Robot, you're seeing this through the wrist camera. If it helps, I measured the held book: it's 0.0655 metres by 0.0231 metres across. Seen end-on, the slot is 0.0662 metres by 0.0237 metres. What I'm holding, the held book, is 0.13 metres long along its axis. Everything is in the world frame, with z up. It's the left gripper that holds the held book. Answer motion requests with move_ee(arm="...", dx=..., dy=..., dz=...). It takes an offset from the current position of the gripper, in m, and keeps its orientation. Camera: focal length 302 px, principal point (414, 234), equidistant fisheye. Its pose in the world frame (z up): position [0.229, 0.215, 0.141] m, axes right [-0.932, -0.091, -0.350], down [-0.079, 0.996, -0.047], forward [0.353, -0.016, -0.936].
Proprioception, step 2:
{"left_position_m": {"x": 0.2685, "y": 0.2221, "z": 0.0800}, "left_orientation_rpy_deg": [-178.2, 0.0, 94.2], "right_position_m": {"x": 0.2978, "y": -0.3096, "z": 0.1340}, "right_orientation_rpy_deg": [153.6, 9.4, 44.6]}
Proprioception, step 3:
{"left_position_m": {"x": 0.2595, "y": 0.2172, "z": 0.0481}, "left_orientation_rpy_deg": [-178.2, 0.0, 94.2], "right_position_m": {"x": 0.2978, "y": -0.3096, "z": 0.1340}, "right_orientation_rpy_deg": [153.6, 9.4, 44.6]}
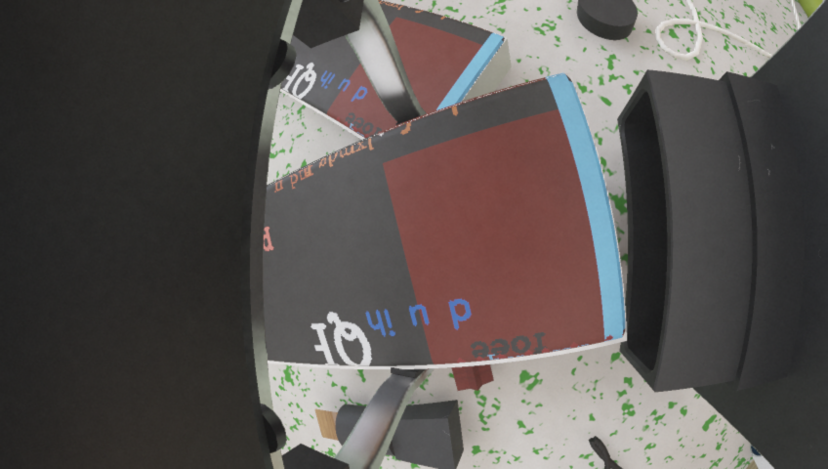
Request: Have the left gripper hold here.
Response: move_ee(arm="left", dx=0.0000, dy=0.0000, dz=0.0000)
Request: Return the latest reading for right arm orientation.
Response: [153.6, 9.4, 44.6]
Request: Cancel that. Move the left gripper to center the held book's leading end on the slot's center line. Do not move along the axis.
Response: move_ee(arm="left", dx=-0.0005, dy=0.0063, dz=0.0020)
